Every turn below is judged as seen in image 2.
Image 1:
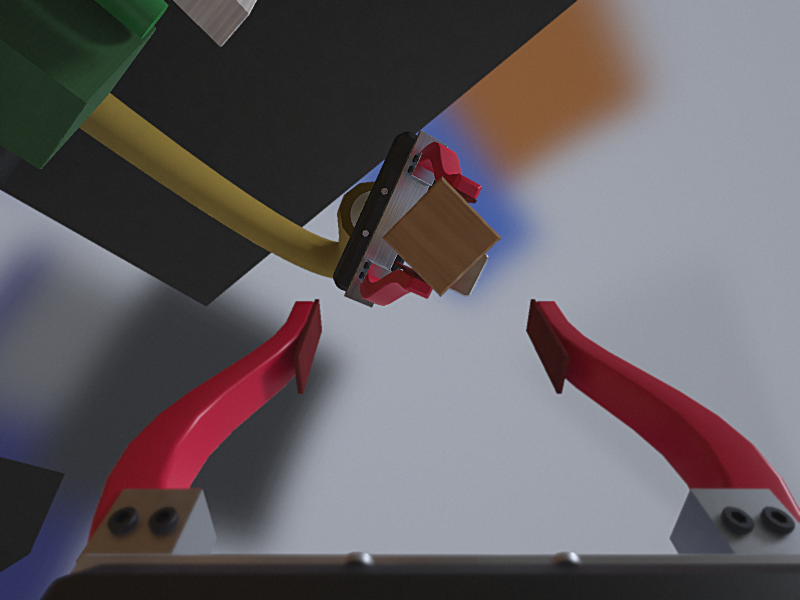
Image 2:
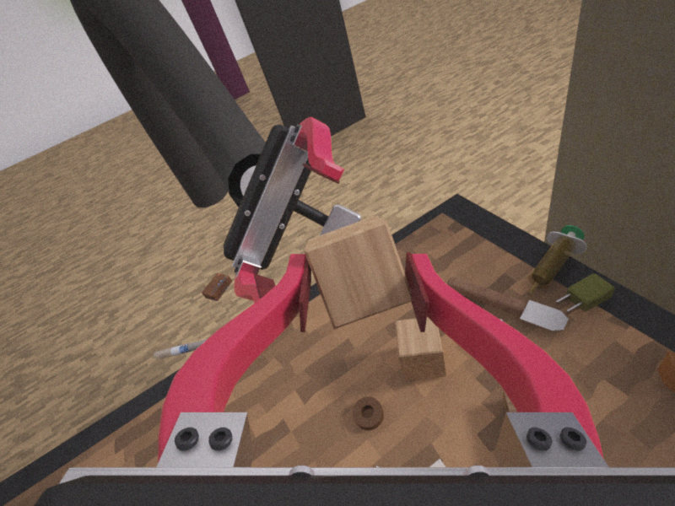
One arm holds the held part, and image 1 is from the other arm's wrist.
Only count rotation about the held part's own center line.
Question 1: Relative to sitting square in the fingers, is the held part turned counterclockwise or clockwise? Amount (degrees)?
counterclockwise, 20°
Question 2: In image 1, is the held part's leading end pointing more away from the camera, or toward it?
toward
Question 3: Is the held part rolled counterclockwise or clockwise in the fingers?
counterclockwise
